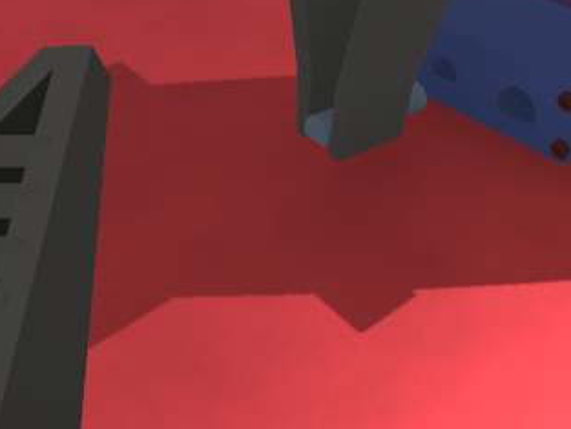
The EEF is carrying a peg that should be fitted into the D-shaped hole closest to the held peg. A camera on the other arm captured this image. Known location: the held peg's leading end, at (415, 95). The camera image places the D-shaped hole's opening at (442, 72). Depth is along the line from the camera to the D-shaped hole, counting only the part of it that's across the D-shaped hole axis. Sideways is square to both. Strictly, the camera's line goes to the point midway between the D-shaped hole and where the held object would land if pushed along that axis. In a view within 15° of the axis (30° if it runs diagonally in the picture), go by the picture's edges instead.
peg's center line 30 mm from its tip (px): (339, 123)
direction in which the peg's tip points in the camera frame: [0.71, -0.29, 0.64]
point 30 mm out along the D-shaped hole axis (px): (376, 117)
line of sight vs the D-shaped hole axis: 49°
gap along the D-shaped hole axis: 11.8 mm
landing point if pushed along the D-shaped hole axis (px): (439, 78)

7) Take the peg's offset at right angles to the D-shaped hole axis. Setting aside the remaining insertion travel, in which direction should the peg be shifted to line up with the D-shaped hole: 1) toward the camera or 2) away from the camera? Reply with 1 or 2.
1

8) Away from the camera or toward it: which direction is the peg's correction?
Toward the camera.

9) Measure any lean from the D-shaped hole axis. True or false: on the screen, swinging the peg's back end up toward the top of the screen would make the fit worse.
True
